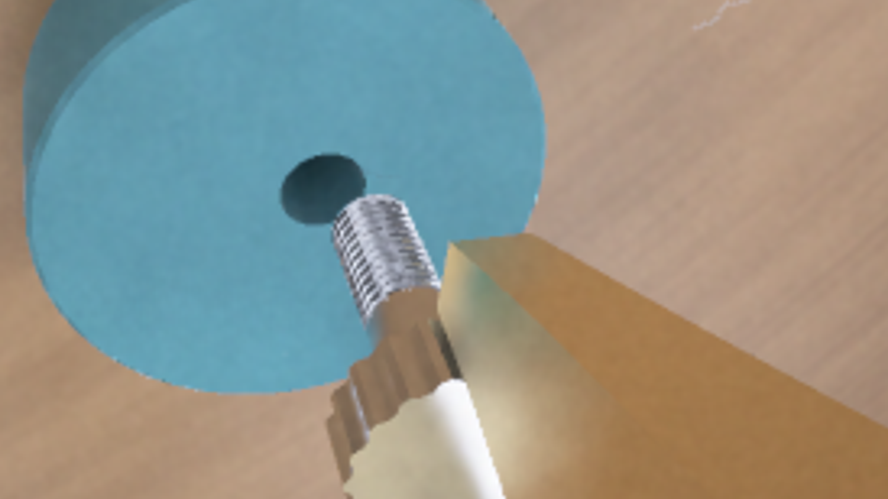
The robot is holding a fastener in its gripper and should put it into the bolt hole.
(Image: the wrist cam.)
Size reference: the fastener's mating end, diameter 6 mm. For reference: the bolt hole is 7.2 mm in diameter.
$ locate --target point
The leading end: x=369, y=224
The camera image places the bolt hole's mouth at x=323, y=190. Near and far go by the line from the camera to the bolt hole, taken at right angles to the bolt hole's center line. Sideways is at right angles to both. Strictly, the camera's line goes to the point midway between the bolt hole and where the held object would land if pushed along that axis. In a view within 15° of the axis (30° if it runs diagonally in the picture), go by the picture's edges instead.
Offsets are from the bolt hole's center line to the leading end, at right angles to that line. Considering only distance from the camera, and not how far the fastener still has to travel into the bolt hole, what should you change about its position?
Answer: Move it farther from the camera
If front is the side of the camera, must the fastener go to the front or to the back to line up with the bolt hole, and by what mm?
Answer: To the back, 4 mm.
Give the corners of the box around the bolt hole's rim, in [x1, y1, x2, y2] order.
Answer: [280, 153, 365, 225]
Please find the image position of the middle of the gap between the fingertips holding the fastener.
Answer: x=453, y=383
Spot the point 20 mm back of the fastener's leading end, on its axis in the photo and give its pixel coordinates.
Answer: x=444, y=409
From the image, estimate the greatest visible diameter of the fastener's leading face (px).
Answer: 80 px
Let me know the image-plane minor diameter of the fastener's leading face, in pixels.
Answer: 59 px
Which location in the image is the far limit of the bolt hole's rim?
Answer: x=335, y=221
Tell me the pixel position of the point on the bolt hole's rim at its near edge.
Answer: x=309, y=157
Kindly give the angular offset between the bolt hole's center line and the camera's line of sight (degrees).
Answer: 37 degrees
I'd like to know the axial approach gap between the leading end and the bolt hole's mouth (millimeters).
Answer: 12 mm
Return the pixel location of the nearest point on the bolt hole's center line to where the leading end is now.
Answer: x=355, y=276
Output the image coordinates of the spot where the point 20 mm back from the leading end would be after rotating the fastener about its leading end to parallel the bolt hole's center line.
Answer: x=444, y=409
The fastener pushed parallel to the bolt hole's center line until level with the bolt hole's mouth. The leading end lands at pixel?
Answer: x=334, y=141
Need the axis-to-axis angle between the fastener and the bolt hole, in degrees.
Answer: 0 degrees
